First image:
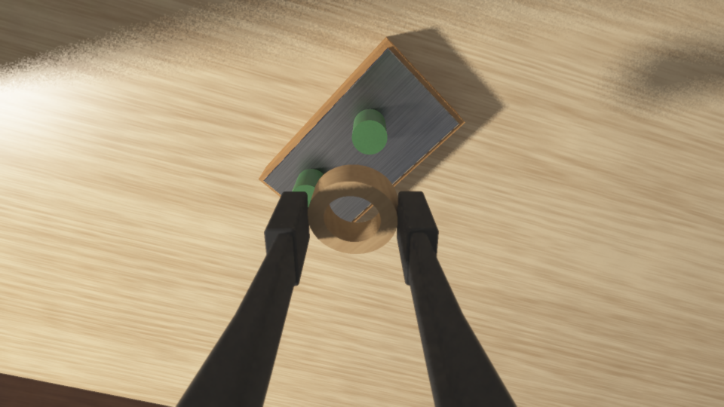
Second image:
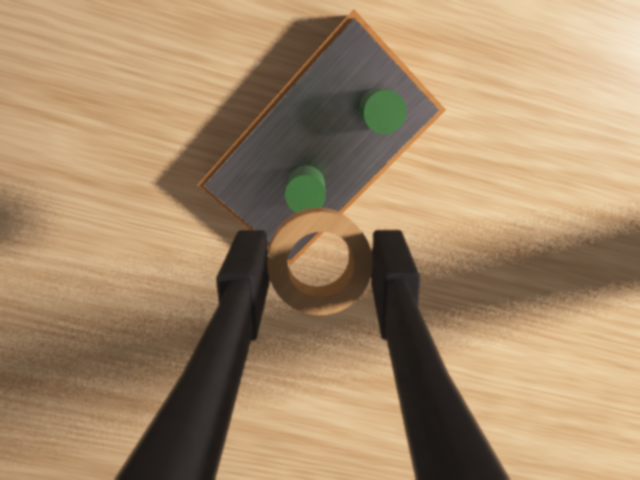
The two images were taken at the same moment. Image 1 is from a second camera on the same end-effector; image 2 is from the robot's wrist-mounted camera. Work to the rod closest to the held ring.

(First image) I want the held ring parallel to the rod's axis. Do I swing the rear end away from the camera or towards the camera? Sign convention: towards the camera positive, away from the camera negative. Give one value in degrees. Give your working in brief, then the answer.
If it were straight, the held ring would be seen about 26° from end-on
It's seen about 35° from end-on
Its rear end leans 35 - 26 = 9° away from the camera, so its leading end points towards the camera
Answer: 9
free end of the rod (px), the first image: [369, 137]
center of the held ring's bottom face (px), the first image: [355, 201]
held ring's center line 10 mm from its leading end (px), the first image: [352, 218]
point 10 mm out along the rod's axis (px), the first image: [369, 143]
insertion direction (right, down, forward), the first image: [0.02, -0.44, 0.90]
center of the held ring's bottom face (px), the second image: [317, 256]
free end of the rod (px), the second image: [305, 195]
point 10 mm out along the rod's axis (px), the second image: [305, 200]
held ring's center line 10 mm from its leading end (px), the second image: [320, 263]
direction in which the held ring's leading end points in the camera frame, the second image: [-0.10, -0.19, 0.98]
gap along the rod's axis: 76.8 mm
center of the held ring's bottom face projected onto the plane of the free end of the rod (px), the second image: [316, 196]
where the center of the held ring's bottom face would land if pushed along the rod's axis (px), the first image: [360, 136]
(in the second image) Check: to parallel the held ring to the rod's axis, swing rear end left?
yes
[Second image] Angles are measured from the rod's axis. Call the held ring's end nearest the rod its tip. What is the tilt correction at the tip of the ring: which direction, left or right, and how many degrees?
Right, 4°
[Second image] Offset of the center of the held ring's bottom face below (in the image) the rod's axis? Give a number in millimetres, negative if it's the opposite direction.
0.4
